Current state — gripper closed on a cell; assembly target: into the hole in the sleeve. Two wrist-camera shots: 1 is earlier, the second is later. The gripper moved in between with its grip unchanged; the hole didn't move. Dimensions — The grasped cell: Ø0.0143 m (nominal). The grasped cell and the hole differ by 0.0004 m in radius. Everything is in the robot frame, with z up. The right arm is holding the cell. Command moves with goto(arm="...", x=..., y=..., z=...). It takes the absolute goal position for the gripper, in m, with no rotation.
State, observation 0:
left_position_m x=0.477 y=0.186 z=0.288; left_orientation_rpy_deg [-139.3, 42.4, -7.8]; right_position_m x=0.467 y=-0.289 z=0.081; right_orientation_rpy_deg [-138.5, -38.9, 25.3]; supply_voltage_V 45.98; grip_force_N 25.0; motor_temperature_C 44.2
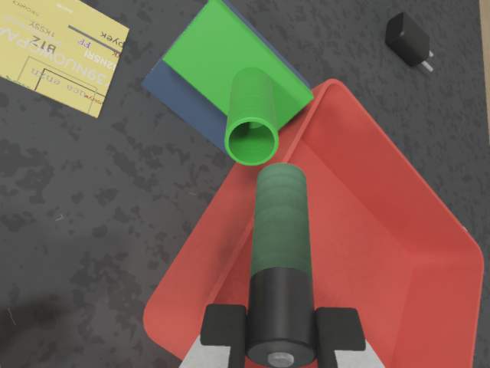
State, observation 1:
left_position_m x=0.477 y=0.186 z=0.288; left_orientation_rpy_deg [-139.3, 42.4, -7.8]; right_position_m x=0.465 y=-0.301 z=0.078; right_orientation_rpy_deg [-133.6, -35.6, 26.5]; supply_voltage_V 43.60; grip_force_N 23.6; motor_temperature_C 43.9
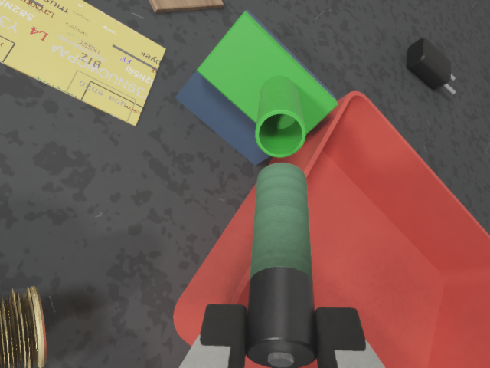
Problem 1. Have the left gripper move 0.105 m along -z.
goto(arm="left", x=0.477, y=0.186, z=0.183)

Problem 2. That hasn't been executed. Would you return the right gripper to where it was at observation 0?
goto(arm="right", x=0.467, y=-0.289, z=0.081)
